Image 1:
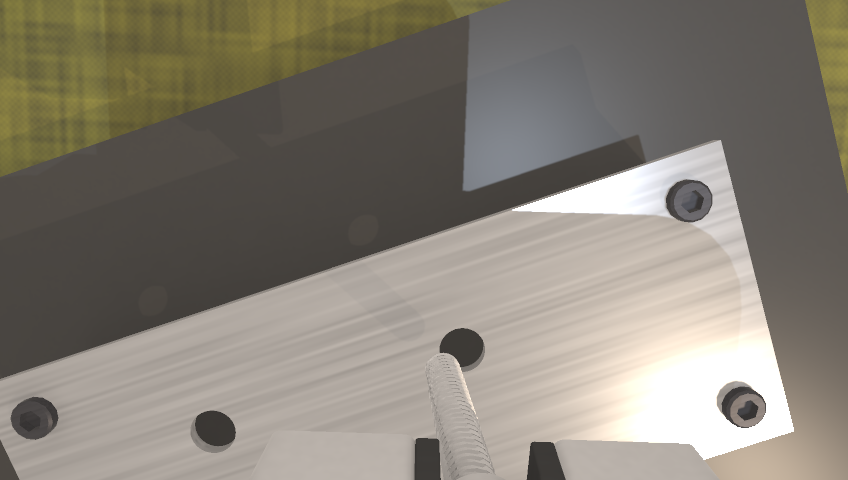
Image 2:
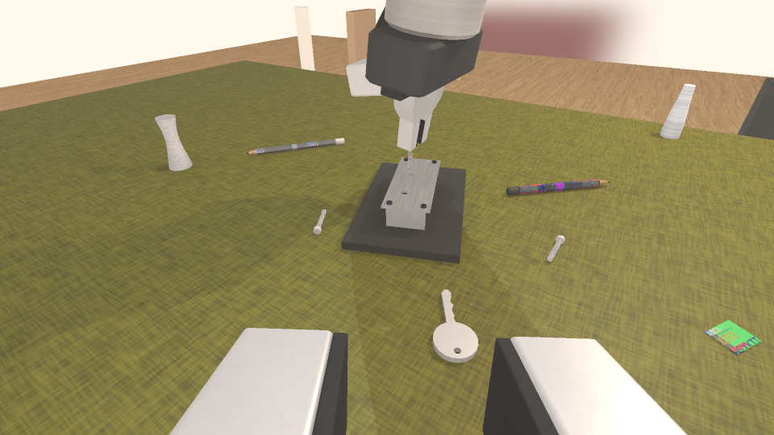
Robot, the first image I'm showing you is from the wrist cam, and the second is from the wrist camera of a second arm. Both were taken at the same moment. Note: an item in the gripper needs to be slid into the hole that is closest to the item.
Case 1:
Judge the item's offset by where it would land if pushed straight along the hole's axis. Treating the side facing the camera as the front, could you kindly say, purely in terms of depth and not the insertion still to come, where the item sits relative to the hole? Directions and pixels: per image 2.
In front of it
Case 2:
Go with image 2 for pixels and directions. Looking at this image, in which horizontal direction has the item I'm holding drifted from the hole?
To the left.
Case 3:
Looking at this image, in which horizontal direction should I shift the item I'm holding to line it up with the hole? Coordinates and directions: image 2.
To the right.
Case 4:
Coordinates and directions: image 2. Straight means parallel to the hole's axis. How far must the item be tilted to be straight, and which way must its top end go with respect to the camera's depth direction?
2 degrees, top end toward the camera
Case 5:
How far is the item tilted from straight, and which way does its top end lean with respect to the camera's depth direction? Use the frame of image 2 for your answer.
2 degrees, top end away from the camera
